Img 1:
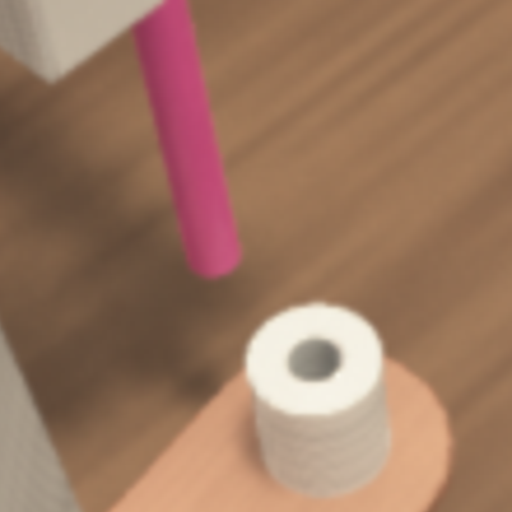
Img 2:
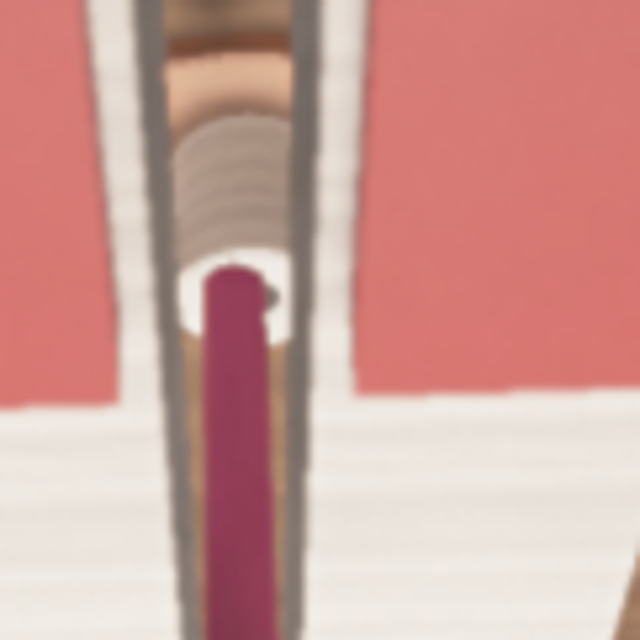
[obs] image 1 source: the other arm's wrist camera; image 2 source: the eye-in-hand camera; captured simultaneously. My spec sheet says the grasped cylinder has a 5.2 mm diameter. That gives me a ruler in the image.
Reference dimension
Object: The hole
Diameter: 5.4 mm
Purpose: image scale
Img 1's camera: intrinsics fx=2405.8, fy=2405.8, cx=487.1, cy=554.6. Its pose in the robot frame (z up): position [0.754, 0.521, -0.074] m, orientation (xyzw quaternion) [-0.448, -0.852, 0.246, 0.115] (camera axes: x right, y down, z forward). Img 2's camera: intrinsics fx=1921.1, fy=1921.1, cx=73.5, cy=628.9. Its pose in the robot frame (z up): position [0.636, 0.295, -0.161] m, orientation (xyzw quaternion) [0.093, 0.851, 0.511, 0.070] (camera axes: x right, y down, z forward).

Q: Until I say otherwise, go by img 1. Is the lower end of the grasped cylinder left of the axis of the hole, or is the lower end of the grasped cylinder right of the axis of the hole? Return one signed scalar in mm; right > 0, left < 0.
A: -7.8

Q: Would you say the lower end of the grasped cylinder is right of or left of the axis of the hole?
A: Left

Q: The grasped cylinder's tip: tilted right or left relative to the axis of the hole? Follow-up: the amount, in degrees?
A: Right, 1°

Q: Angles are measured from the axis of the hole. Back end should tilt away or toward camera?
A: toward

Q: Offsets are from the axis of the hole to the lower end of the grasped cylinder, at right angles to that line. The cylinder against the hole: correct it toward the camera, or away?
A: toward the camera
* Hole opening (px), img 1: (313, 357)
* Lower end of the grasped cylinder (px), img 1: (214, 256)
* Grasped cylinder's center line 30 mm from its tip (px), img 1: (161, 26)
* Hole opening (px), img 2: (249, 302)
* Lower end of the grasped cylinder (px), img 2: (233, 284)
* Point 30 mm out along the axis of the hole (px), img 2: (256, 613)
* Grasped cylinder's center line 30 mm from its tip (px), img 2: (241, 615)
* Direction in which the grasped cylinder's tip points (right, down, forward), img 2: [0.02, -0.86, 0.51]
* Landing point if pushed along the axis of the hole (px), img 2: (232, 213)
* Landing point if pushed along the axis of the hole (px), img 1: (222, 301)

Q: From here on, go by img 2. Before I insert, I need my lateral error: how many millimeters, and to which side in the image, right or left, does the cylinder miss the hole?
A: 1.2 mm, left

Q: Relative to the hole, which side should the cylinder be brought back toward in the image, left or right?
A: Right
